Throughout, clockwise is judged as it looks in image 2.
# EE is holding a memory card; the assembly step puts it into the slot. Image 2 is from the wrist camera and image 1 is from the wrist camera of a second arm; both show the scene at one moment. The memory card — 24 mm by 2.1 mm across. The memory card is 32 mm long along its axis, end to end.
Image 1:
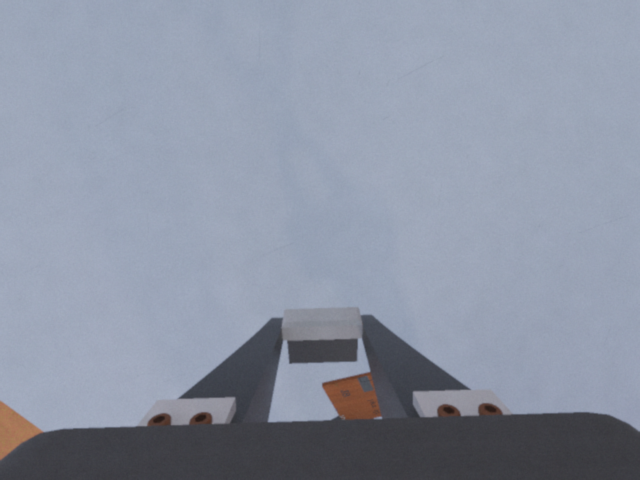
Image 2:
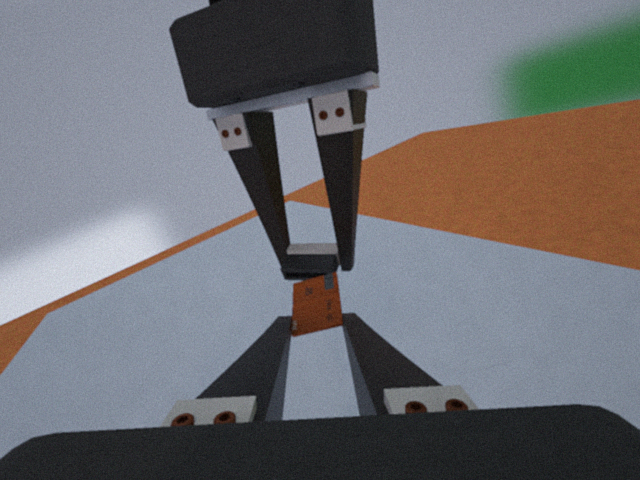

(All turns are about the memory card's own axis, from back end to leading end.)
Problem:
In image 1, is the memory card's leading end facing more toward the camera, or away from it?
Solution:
toward

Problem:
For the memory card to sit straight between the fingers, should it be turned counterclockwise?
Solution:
no
